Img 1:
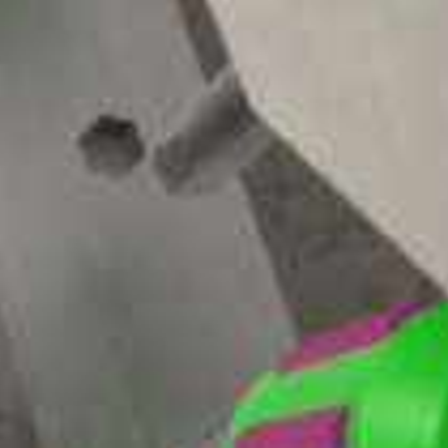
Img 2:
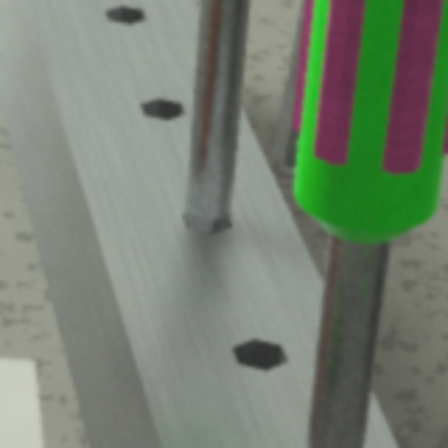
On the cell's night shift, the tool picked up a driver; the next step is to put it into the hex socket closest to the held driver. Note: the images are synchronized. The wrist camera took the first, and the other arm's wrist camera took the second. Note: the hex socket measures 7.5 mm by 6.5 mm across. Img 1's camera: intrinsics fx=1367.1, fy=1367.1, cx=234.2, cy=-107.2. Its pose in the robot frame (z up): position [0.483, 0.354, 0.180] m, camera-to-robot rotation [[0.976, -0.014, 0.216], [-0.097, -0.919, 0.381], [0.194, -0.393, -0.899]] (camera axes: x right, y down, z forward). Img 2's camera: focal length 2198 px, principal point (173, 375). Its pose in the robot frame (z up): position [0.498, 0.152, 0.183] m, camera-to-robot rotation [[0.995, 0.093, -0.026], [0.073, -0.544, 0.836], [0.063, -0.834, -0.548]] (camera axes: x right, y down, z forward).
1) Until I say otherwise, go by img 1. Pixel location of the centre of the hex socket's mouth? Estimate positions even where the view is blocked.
(112, 146)
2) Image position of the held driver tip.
(187, 162)
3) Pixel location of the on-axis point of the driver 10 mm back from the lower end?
(218, 135)
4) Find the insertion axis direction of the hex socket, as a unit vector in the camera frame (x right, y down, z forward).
[-0.19, 0.39, 0.90]
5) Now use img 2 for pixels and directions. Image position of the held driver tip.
(299, 161)
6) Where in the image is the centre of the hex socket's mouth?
(260, 354)
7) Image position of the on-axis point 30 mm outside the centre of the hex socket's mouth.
(281, 142)
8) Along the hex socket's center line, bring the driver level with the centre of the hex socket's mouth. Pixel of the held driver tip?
(274, 395)
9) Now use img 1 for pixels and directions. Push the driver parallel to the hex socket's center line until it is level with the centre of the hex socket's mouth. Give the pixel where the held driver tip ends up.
(137, 228)
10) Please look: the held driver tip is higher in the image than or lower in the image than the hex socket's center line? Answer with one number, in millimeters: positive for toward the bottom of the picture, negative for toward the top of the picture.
8.6
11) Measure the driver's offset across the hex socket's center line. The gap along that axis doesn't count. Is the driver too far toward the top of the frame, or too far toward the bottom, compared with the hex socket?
Too far toward the bottom
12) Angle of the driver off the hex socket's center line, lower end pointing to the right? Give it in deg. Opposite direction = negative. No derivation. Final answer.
-5
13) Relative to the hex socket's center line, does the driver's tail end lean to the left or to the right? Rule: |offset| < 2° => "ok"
Right
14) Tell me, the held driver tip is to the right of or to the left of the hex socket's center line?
Right
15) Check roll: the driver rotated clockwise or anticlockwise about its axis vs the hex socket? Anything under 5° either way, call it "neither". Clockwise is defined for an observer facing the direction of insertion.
Anticlockwise
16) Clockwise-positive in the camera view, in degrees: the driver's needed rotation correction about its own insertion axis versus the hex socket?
10°
